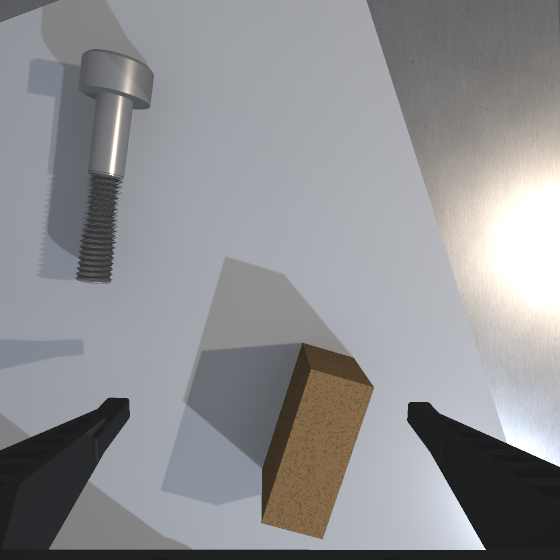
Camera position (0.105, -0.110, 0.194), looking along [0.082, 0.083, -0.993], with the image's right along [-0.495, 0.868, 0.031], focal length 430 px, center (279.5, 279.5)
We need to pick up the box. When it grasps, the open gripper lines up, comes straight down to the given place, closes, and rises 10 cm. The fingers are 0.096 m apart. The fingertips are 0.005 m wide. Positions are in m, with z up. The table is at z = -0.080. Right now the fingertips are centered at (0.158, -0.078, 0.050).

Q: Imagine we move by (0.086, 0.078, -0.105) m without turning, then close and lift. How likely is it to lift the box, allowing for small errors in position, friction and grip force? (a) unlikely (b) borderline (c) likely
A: a

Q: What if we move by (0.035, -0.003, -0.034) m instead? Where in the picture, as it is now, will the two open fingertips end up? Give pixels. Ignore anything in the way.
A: (110, 441) and (334, 444)

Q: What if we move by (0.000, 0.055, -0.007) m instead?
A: (270, 470) and (525, 472)

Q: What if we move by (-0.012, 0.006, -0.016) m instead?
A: (170, 372) and (421, 376)

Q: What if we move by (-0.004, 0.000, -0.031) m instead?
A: (158, 369) and (388, 373)

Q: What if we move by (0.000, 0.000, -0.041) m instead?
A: (159, 369) and (377, 373)

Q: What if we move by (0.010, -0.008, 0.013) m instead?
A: (78, 440) and (381, 443)

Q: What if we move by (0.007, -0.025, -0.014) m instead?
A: (74, 376) and (330, 380)
